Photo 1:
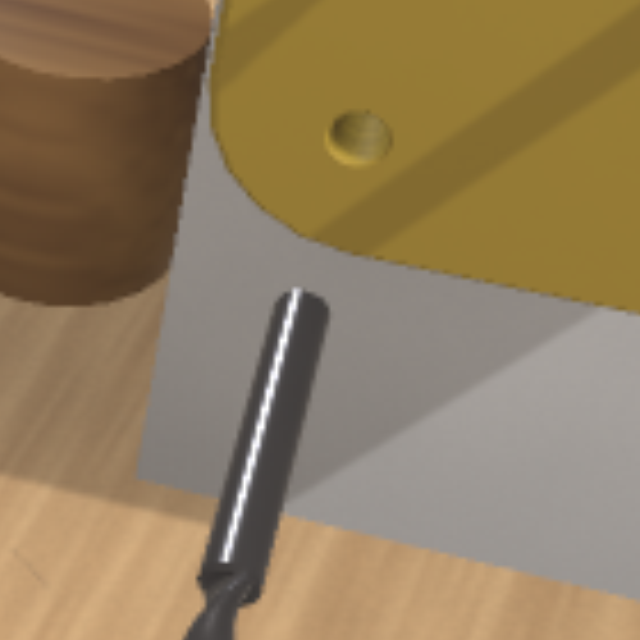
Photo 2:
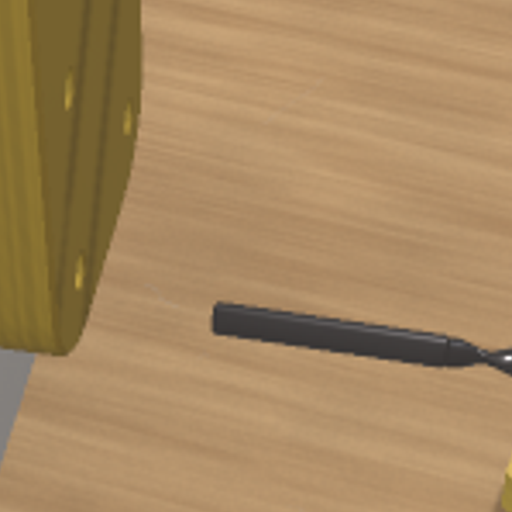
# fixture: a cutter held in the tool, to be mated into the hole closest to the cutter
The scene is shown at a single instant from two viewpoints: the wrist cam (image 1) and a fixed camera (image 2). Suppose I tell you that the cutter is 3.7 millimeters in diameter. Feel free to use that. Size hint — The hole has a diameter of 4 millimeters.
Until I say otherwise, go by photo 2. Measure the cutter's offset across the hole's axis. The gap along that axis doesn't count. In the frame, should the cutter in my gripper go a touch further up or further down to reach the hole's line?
up
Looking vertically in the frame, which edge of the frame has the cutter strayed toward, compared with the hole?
The bottom edge
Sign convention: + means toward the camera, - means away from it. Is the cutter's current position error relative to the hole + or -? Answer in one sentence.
The error is -.
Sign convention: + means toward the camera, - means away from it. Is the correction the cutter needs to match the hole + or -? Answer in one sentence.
The correction is +.
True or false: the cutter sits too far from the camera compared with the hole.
True
